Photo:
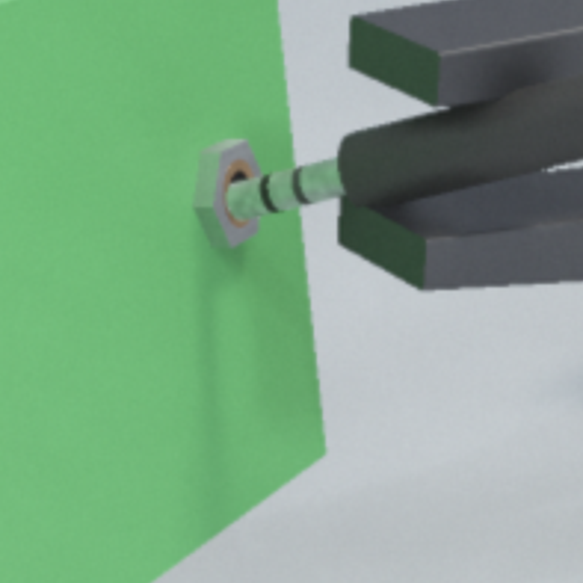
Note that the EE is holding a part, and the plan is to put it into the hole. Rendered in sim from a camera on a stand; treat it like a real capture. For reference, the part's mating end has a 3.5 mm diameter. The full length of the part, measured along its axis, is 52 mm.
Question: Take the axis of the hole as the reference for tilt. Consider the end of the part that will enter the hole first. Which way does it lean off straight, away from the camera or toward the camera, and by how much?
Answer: Away from the camera, 8°
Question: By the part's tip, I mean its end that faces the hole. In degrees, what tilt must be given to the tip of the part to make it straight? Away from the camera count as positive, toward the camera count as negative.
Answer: -8°
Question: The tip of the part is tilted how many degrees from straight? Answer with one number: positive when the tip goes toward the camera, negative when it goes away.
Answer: -8°
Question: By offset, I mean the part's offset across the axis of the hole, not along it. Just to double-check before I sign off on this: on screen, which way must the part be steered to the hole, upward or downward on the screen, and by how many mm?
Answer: Upward, 0.9 mm
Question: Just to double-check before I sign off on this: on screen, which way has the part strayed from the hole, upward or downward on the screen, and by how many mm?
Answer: Downward, 0.9 mm
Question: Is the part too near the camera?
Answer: Yes
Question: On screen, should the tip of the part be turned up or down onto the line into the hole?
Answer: up
